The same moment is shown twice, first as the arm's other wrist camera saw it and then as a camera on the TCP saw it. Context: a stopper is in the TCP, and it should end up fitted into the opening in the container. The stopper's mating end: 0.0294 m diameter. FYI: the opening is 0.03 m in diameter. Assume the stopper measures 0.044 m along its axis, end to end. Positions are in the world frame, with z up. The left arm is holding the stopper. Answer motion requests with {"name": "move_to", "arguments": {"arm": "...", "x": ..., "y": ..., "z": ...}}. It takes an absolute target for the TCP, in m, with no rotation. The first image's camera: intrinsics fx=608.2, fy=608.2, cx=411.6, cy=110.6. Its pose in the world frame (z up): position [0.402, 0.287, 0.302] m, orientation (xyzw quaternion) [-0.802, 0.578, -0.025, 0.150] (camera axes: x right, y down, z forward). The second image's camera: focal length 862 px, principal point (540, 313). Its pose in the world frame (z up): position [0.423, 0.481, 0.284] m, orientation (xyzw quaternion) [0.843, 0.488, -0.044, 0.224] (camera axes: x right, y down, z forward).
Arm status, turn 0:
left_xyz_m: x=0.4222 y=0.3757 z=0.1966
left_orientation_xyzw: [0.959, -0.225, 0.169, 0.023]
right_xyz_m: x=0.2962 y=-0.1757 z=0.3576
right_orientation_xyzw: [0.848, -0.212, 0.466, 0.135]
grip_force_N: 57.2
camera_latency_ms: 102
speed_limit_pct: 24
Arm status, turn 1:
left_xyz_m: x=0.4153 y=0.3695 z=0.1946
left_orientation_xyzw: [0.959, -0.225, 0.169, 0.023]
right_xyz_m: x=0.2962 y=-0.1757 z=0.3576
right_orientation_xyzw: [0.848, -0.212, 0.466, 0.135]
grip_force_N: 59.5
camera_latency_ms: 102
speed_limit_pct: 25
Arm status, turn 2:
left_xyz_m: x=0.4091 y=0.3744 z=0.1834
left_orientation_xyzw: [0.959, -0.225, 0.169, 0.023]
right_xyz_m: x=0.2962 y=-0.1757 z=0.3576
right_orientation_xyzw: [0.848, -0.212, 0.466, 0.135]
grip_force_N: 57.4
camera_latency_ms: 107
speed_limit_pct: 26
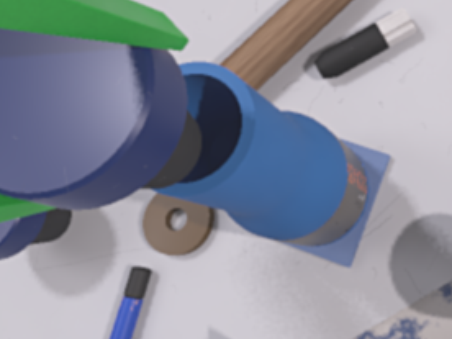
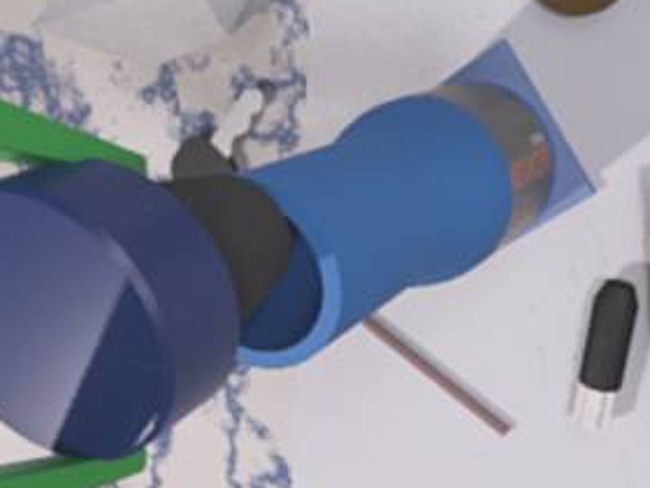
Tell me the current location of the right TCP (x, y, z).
x=0.2962 y=-0.1757 z=0.3576
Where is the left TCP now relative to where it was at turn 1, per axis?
x=-0.0062 y=0.0049 z=-0.0112
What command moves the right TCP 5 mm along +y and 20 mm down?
{"name": "move_to", "arguments": {"arm": "right", "x": 0.2962, "y": -0.1707, "z": 0.3376}}
